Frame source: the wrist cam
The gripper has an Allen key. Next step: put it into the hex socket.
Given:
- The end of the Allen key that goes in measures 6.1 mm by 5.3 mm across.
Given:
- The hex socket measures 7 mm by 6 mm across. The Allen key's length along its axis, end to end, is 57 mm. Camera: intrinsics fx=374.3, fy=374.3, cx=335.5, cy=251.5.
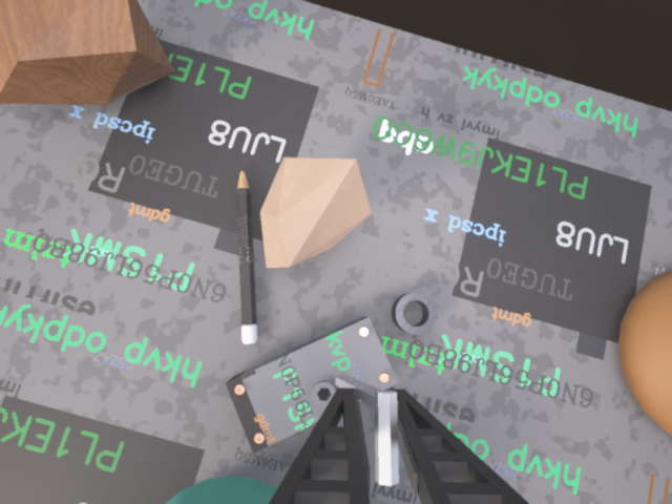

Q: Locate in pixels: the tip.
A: [341, 380]

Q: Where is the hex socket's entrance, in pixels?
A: [324, 394]

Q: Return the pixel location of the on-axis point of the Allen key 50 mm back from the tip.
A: [381, 401]

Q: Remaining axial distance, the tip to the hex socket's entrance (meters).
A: Can't tell exactly when looking along the axis: roughly 0.0250 to 0.0460 m. A look from the side would settle it.

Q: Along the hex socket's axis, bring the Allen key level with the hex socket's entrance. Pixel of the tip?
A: [336, 367]

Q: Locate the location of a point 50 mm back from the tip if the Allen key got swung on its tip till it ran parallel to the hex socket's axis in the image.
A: [355, 416]

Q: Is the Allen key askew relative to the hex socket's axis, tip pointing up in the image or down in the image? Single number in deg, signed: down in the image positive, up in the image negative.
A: 4

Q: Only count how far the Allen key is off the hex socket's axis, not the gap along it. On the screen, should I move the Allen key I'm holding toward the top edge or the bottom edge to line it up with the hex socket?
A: bottom

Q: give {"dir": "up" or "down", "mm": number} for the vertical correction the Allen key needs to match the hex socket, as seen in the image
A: {"dir": "down", "mm": 12.8}
